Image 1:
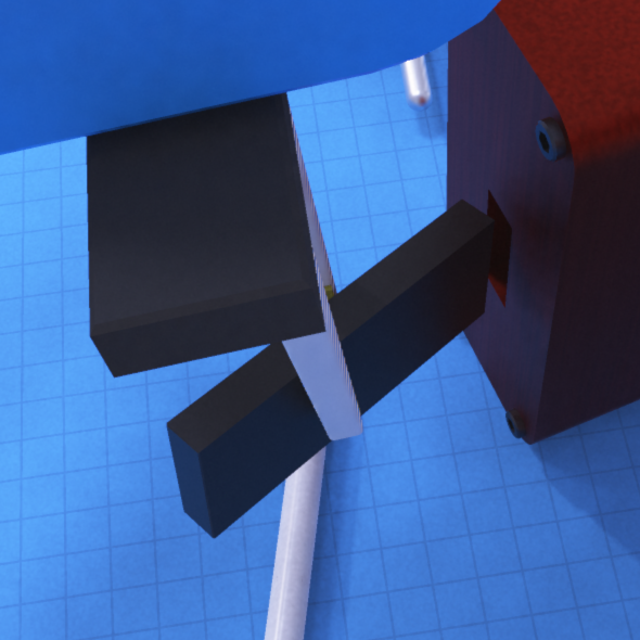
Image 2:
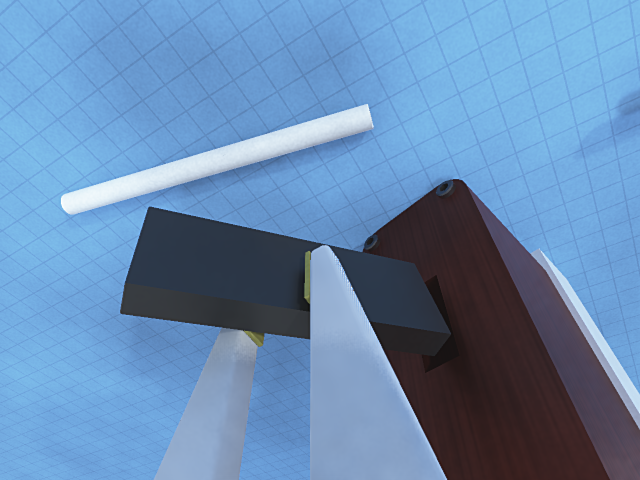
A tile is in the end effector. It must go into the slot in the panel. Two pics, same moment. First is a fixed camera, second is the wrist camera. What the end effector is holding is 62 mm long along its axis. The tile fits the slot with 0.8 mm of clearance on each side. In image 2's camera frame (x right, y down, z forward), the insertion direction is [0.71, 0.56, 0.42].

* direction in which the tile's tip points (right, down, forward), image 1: [0.69, -0.54, 0.49]
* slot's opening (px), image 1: [497, 250]
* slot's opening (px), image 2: [431, 320]
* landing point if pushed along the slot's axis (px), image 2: [434, 314]
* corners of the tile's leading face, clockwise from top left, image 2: [415, 263], [452, 334], [435, 356], [402, 284]
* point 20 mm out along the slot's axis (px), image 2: [373, 273]
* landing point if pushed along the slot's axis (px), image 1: [494, 249]
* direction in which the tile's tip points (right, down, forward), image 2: [0.92, 0.20, 0.33]
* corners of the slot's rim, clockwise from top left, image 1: [488, 188], [512, 228], [505, 308], [483, 270]
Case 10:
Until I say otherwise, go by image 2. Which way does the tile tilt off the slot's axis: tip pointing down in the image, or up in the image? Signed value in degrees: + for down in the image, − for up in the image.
-24.5
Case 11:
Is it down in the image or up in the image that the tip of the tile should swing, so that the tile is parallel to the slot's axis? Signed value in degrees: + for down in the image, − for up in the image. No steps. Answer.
24.5
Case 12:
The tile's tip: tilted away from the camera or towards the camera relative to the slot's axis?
towards
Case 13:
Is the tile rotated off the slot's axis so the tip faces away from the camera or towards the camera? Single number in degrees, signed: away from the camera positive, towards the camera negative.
-2.7
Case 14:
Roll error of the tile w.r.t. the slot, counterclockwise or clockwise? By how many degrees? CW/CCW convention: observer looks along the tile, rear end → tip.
counterclockwise, 6.8°
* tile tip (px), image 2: [424, 306]
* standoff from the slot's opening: 3.7 mm
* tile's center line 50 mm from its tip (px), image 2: [200, 266]
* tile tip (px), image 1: [474, 257]
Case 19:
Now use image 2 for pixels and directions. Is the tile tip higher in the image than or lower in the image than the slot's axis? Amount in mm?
higher, 1.4 mm
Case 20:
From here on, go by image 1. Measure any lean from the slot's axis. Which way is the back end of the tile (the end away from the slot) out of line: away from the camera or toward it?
Toward it
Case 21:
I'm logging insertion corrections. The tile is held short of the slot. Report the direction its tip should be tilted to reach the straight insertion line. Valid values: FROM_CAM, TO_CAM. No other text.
TO_CAM
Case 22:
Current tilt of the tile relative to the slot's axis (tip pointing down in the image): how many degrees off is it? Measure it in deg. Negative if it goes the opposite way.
-14.8
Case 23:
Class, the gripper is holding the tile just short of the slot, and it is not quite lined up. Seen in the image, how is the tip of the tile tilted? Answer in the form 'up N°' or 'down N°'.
up 14.8°
